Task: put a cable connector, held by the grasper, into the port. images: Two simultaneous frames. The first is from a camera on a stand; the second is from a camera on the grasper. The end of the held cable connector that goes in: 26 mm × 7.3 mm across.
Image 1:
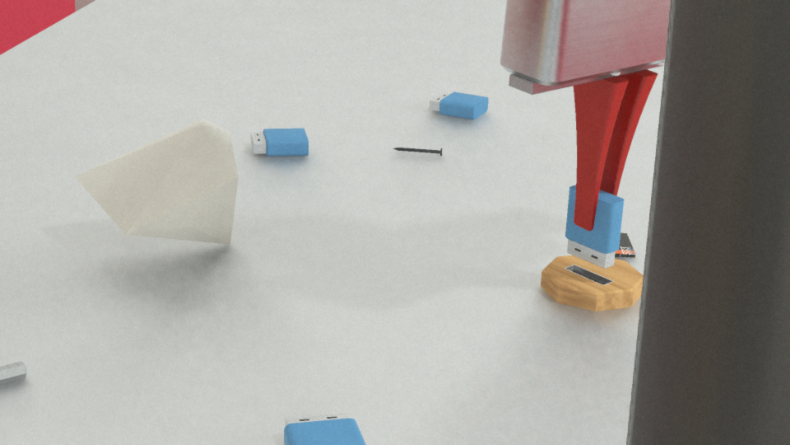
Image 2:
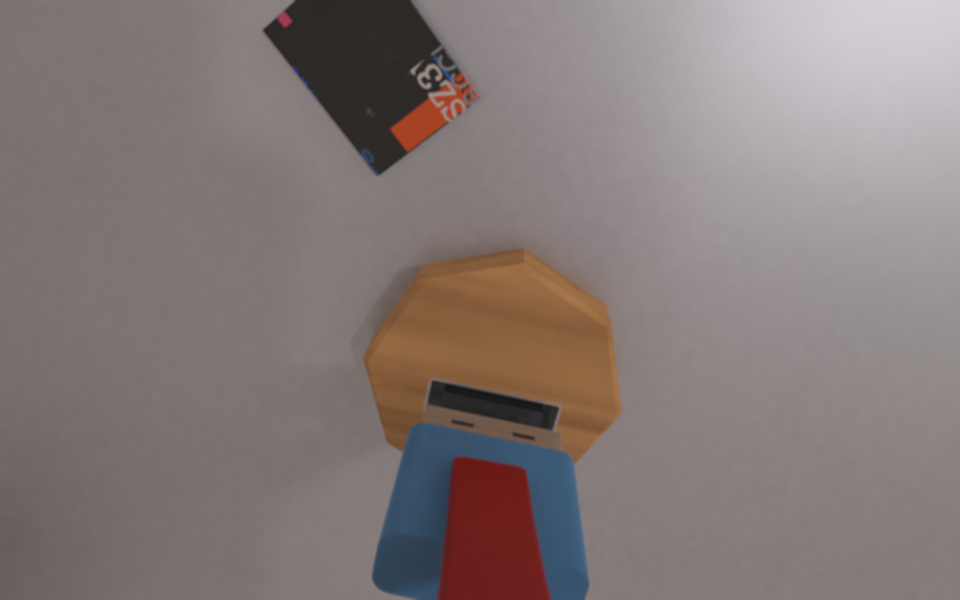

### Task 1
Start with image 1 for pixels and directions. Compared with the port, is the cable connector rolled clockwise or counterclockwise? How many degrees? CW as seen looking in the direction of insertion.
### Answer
0°
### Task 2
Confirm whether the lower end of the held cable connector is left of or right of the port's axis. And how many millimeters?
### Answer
left, 0.1 mm
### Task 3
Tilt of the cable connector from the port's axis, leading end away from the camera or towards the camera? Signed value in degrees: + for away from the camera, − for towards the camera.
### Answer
0
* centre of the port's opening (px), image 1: [588, 274]
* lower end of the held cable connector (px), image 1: [590, 259]
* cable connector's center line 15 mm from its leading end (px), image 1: [592, 232]
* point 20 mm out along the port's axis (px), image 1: [592, 239]
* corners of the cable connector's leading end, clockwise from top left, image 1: [566, 252], [575, 249], [614, 265], [604, 268]
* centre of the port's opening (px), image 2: [491, 409]
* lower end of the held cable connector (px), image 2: [489, 433]
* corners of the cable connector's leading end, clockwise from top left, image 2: [426, 403], [560, 431], [551, 462], [419, 435]
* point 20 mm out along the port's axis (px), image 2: [487, 470]
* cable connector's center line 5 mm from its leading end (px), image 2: [488, 449]
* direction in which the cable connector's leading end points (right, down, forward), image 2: [0.05, -0.38, 0.92]
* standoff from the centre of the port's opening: 8.8 mm
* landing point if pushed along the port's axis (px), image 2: [491, 408]
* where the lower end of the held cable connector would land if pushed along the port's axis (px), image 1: [588, 274]
